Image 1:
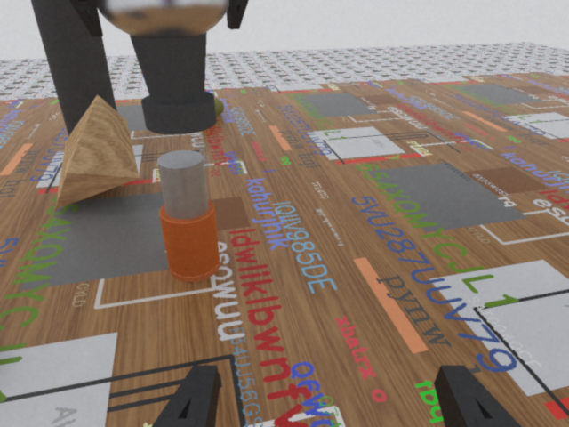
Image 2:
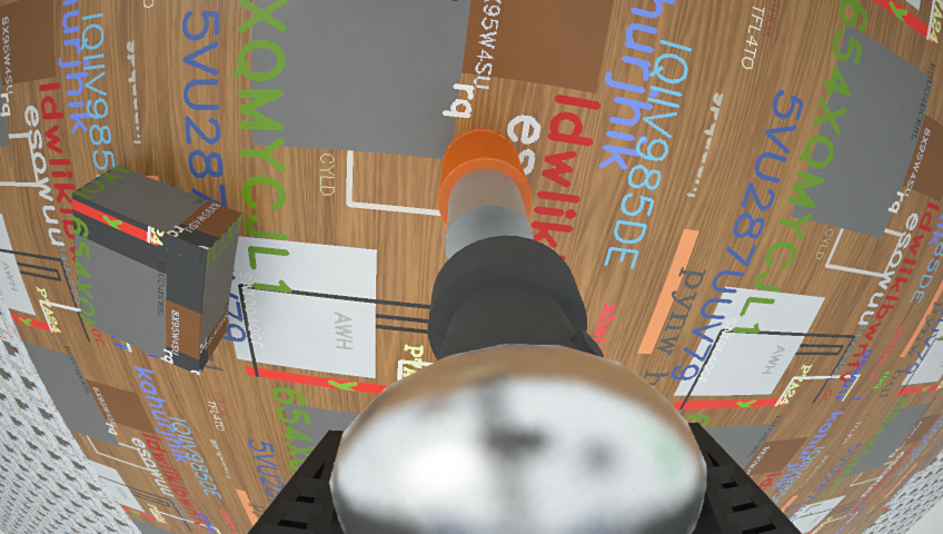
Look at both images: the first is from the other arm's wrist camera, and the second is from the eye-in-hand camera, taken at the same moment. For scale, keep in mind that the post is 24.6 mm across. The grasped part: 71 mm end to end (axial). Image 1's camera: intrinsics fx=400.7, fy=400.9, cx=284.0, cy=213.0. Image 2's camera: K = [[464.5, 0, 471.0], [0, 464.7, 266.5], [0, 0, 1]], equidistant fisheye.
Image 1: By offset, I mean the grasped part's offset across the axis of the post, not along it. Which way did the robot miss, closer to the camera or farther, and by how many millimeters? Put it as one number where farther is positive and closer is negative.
-3.8 mm

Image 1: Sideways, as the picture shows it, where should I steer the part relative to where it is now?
Further left

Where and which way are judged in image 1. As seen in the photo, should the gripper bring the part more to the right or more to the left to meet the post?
It should bring it more to the left.

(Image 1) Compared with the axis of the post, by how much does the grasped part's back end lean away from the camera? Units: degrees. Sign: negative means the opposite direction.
1.3

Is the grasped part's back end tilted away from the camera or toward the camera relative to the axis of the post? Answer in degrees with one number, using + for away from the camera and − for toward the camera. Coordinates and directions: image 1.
1.3

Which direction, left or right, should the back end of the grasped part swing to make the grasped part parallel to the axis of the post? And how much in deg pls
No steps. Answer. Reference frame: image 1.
right, 0.9°
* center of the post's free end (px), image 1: [180, 158]
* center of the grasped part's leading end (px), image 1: [181, 123]
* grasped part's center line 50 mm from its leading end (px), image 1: [166, 14]
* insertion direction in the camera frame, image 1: [-0.01, 0.85, 0.52]
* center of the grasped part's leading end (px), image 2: [504, 301]
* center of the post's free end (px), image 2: [489, 246]
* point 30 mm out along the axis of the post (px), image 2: [496, 309]
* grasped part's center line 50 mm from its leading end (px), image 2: [522, 471]
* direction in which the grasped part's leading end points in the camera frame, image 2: [0.00, -0.48, 0.88]
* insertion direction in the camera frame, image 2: [-0.01, -0.50, 0.87]
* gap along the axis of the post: 20.9 mm
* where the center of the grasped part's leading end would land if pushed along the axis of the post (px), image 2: [499, 259]
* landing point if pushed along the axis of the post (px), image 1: [186, 161]

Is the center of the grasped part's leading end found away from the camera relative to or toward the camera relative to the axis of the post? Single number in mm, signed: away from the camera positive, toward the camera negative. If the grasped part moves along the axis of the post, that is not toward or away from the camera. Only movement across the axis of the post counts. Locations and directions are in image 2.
4.4

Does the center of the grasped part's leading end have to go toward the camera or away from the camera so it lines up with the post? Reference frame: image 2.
toward
